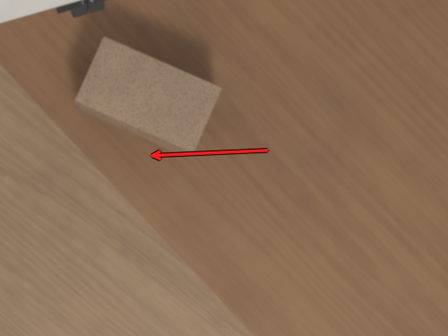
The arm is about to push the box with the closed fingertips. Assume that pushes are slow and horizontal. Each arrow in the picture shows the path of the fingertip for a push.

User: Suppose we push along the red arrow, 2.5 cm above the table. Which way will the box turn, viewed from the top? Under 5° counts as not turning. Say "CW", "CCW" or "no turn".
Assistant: CW
